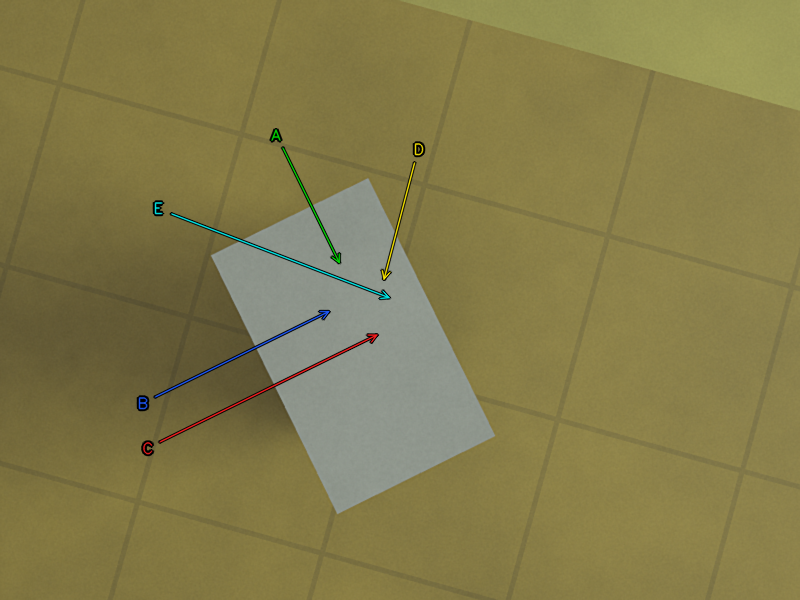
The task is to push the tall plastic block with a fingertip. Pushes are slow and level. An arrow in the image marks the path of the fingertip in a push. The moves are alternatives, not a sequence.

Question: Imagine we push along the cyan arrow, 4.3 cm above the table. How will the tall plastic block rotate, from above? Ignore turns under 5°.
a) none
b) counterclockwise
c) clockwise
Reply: c

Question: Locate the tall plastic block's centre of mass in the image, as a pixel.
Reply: (365, 336)

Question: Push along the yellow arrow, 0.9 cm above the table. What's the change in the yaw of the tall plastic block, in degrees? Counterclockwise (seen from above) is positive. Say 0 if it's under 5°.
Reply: 9
